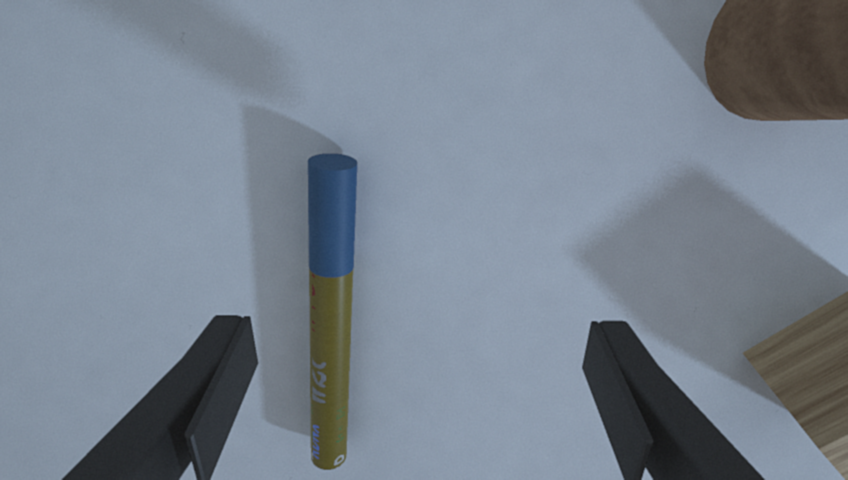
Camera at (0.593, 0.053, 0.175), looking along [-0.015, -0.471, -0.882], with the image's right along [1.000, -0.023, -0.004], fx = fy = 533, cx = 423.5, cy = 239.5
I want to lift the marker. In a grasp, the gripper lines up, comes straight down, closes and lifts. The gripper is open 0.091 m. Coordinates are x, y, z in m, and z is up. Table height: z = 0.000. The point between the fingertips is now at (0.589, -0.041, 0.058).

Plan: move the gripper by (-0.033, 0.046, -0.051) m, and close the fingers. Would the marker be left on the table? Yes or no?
Yes
